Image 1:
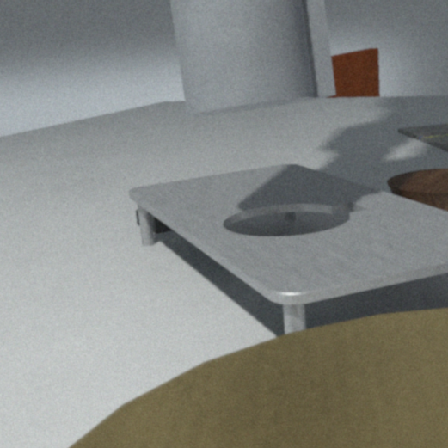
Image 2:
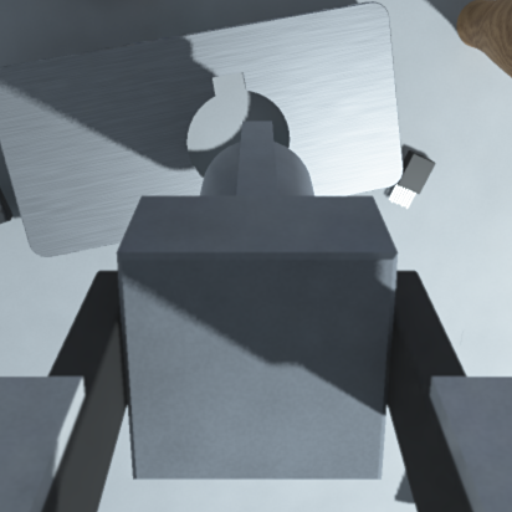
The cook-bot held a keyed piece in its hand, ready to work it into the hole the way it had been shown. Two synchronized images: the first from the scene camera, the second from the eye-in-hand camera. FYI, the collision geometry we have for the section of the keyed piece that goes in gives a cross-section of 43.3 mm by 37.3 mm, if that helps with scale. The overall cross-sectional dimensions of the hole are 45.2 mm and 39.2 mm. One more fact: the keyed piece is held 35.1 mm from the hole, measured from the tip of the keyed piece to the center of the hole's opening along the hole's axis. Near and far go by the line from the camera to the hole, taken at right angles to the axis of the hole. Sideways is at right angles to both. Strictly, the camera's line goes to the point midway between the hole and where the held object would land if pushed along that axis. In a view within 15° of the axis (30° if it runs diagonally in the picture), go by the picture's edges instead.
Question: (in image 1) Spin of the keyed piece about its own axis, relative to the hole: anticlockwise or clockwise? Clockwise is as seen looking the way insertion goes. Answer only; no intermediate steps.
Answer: Clockwise
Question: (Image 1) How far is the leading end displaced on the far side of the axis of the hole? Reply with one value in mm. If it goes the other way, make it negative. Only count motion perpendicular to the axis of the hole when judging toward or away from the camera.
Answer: -3.1
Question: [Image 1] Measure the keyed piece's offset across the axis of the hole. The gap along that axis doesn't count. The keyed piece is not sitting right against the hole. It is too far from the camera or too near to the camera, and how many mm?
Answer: Too near to the camera, by 3.1 mm.
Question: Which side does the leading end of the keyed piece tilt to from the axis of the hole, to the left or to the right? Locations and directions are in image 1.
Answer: Right
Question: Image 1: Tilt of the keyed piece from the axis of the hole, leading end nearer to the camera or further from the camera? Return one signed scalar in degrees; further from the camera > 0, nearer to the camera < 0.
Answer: -9
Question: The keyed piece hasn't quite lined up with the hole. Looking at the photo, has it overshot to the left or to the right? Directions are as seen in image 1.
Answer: It has overshot to the left.
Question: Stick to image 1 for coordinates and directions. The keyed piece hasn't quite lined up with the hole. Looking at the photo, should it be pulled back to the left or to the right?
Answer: It should be pulled back to the right.
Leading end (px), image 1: (250, 107)
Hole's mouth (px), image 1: (286, 218)
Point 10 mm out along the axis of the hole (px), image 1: (284, 187)
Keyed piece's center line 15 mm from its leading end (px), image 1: (243, 55)
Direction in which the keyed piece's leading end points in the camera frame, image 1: [0.14, 0.98, 0.12]
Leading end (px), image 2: (257, 192)
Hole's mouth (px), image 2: (239, 141)
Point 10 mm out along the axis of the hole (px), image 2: (243, 148)
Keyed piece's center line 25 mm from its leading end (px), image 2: (257, 220)
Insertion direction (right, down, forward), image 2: [-0.17, -0.31, 0.94]
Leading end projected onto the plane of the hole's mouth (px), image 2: (241, 164)
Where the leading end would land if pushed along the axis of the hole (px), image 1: (259, 223)
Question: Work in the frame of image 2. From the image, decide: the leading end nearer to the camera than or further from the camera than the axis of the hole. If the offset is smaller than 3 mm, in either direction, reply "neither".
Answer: Further
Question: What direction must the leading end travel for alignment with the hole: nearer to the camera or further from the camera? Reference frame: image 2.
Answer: Nearer
